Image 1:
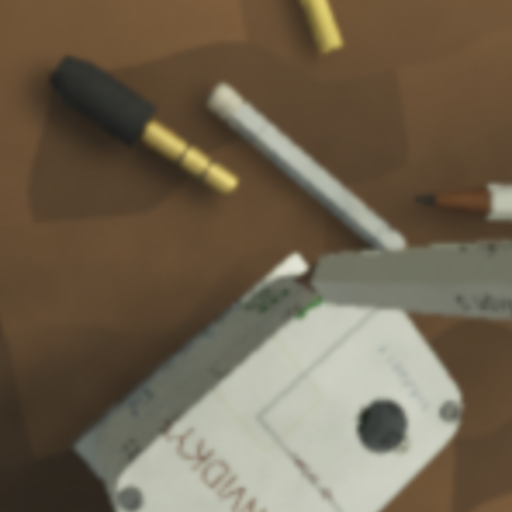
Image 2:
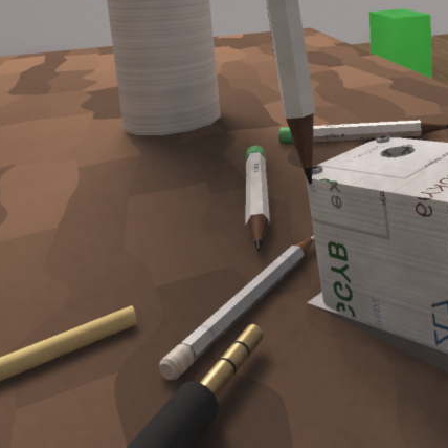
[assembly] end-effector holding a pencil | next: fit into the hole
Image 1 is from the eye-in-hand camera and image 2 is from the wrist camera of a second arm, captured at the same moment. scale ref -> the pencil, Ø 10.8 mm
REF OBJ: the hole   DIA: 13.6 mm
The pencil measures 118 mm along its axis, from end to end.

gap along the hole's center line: 1.6 mm
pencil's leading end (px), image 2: [310, 183]
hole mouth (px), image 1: [382, 426]
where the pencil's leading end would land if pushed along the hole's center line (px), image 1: [293, 278]
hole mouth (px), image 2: [397, 151]

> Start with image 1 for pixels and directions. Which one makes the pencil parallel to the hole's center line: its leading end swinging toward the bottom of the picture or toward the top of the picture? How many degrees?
up, 1°
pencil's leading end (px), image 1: [296, 278]
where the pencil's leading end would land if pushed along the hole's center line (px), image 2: [310, 188]
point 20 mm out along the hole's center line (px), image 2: [391, 101]
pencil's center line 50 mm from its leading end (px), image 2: [287, 35]
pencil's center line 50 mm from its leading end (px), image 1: [397, 278]

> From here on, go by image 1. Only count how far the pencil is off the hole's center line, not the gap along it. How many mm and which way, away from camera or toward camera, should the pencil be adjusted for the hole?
30.9 mm away from the camera.

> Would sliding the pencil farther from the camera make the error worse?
No
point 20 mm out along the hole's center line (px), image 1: [423, 442]

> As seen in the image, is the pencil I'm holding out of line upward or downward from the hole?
upward

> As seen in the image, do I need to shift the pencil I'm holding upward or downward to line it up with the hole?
downward
